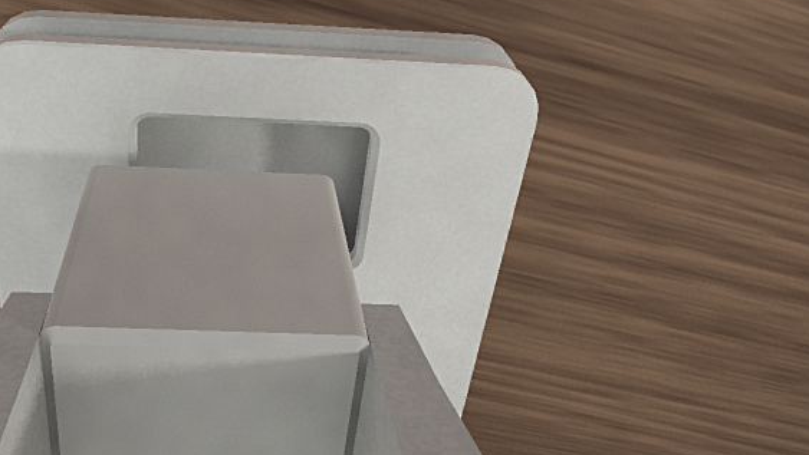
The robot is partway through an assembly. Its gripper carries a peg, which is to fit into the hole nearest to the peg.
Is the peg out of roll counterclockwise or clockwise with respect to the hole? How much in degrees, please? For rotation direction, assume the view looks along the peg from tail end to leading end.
0°

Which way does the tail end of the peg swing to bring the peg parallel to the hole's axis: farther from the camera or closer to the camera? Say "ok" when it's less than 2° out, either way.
ok

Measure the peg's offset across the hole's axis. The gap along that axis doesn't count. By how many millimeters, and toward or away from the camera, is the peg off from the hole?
1.5 mm away from the camera.

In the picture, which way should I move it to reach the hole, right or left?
right

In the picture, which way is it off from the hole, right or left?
left

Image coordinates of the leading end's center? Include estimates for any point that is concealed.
[210, 237]

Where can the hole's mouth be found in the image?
[251, 197]

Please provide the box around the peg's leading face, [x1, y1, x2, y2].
[98, 169, 324, 298]

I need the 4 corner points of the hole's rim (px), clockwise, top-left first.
[134, 118], [375, 130], [355, 267], [138, 259]

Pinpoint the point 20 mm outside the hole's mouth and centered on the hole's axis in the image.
[255, 271]

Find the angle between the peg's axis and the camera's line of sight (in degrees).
29°

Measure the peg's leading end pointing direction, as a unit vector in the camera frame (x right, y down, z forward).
[-0.04, -0.57, 0.82]

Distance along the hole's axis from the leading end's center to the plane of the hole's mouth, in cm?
0.87 cm

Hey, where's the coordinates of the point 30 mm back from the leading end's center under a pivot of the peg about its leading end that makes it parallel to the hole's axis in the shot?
[206, 374]

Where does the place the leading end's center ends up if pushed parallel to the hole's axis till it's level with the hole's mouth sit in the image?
[211, 207]
